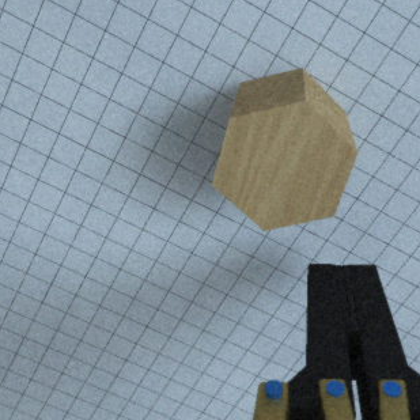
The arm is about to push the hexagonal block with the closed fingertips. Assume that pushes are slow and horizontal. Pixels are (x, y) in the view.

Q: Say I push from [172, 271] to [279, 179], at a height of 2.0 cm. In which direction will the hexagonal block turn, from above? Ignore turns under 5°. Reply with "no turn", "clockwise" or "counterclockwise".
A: counterclockwise
